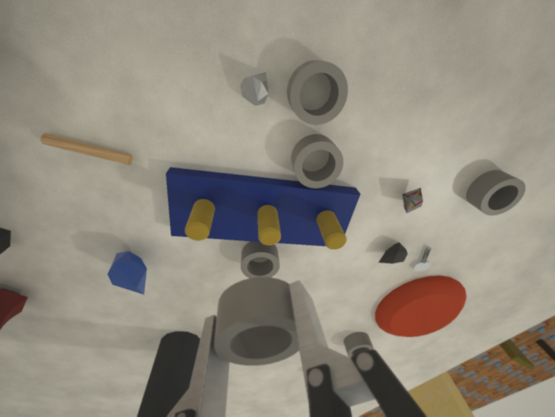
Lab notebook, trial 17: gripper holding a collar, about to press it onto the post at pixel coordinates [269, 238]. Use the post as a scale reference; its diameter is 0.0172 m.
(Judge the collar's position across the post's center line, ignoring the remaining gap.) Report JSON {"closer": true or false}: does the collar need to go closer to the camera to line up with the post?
{"closer": false}

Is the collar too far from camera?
No

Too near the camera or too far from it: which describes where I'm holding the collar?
Too near the camera.

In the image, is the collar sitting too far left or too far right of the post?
Left

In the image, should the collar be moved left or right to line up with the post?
Right

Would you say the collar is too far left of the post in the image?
Yes
